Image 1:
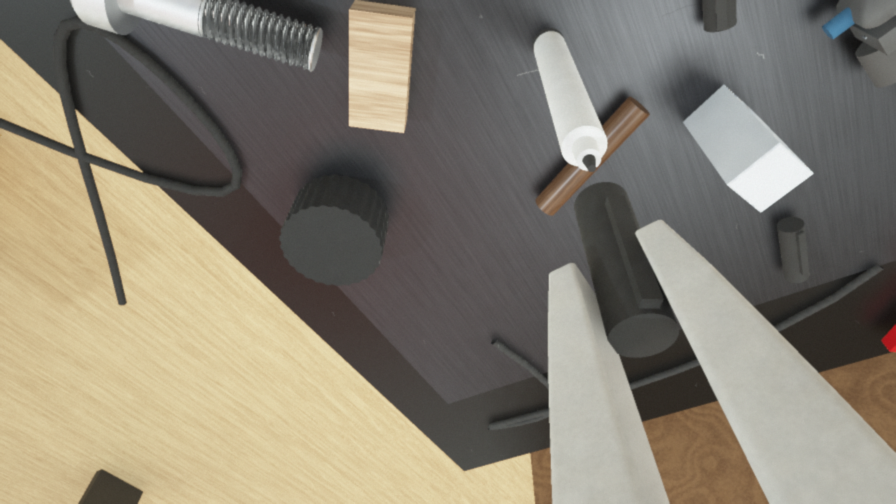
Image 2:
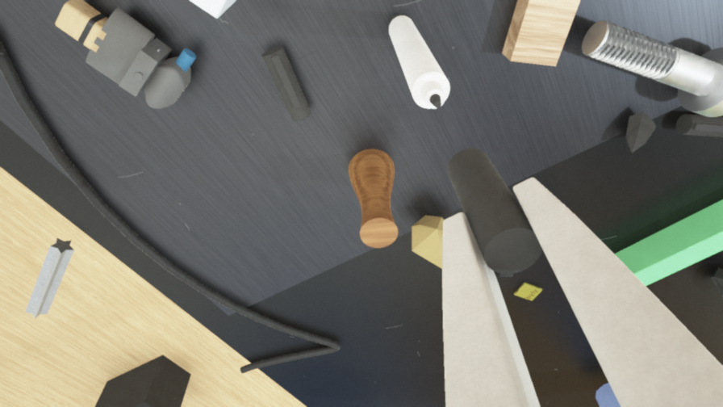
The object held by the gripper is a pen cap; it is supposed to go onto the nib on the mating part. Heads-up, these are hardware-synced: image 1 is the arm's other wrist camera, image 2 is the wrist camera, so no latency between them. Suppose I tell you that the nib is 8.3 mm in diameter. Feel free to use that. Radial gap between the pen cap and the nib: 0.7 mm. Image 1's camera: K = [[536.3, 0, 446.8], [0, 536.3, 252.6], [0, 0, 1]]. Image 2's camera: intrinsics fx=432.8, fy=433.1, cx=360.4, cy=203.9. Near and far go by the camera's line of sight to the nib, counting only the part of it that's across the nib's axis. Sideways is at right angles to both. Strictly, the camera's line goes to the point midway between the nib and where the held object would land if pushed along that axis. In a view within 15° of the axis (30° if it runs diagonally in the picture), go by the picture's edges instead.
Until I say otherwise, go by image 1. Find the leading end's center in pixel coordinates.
[600, 203]
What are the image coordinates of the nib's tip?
[591, 168]
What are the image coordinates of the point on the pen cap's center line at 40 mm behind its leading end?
[639, 326]
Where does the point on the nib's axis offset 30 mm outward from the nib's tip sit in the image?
[612, 226]
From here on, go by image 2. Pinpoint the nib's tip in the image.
[437, 104]
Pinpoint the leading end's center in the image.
[468, 167]
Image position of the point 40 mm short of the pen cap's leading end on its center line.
[509, 245]
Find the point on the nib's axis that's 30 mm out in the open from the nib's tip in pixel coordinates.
[456, 143]
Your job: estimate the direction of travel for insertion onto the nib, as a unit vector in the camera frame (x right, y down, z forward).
[-0.04, -0.57, 0.82]
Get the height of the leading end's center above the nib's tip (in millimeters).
31.0 mm
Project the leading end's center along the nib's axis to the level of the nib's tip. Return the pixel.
[448, 125]
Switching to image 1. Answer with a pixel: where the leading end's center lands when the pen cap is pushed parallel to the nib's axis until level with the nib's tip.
[580, 144]
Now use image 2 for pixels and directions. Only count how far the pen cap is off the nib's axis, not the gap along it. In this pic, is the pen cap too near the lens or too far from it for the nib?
Too far
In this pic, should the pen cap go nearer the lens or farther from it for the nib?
Nearer
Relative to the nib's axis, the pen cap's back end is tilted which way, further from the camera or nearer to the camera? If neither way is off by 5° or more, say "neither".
neither
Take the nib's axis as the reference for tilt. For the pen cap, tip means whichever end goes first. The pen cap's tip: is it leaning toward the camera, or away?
away
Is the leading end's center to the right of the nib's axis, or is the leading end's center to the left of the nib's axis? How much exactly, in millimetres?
Right, 0.2 mm
